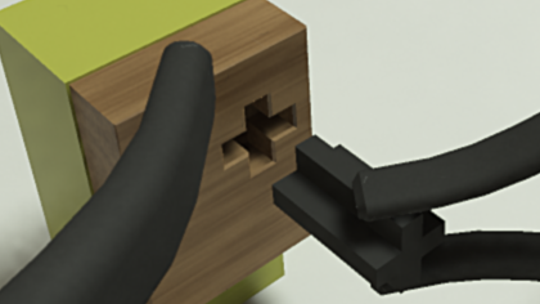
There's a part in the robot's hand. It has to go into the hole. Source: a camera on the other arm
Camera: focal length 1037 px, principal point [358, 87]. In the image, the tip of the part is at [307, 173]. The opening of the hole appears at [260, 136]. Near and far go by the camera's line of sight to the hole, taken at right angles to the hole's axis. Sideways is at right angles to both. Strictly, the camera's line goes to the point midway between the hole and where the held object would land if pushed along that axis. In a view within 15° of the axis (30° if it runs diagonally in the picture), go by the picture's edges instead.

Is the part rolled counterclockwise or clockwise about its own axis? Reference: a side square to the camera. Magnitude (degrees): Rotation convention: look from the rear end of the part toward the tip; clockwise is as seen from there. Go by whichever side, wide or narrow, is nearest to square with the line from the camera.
34° clockwise

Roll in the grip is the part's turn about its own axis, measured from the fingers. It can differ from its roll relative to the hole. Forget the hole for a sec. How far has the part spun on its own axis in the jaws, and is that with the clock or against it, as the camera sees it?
8 degrees with the clock

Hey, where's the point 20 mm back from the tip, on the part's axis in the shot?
[362, 216]

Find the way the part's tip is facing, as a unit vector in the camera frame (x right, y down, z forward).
[-0.67, -0.45, 0.59]

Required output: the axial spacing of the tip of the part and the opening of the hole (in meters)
0.0188

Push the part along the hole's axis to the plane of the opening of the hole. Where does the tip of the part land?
[260, 136]
